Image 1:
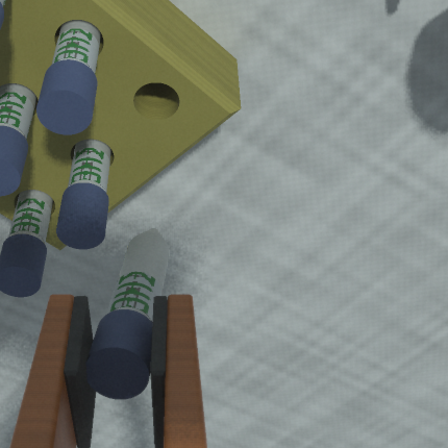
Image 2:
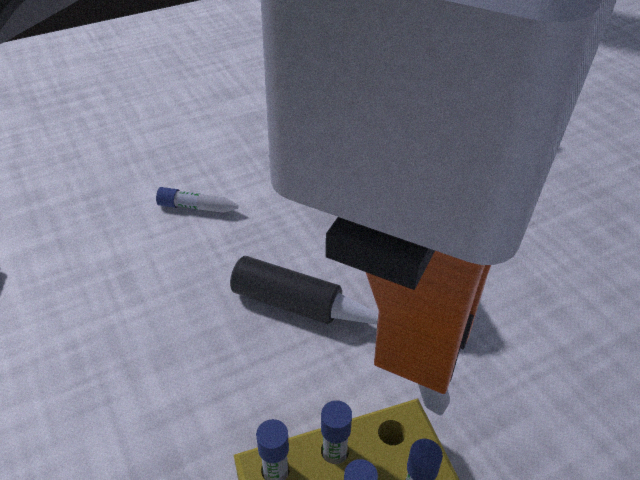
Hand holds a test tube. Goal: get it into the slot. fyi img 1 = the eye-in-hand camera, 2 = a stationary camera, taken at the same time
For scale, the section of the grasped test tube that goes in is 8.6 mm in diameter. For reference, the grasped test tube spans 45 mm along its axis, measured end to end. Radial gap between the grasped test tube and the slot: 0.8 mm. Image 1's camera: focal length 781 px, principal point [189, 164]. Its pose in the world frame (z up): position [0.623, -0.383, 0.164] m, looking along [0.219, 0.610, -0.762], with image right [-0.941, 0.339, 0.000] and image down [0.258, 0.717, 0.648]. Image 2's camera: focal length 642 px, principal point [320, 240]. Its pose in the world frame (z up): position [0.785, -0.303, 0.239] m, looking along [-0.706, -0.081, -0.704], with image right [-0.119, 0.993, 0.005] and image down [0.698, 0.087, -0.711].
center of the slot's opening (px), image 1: [156, 101]
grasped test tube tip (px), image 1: [153, 232]
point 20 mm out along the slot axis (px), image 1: [153, 159]
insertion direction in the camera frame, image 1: [0.00, -0.65, 0.76]
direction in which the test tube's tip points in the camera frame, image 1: [0.09, -0.42, 0.91]
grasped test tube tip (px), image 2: [440, 412]
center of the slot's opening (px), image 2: [391, 432]
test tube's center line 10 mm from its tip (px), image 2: [435, 395]
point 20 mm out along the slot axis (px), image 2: [396, 403]
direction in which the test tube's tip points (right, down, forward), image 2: [0.28, 0.71, 0.65]
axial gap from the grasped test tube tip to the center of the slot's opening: 26.0 mm
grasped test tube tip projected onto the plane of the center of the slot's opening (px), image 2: [430, 450]
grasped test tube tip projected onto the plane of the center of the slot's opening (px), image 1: [157, 153]

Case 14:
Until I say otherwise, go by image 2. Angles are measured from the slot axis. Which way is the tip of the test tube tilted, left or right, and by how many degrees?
Right, 16.3 degrees

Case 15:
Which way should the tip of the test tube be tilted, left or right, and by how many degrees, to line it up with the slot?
Left, 16.3 degrees

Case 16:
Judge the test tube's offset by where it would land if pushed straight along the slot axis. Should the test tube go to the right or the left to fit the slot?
It should go to the left.

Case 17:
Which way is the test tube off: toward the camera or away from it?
Toward the camera, 2.8 mm.

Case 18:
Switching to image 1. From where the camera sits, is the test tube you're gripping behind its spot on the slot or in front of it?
Behind

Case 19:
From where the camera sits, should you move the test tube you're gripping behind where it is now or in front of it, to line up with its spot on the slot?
In front

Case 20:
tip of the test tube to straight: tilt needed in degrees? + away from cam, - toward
-15.3°
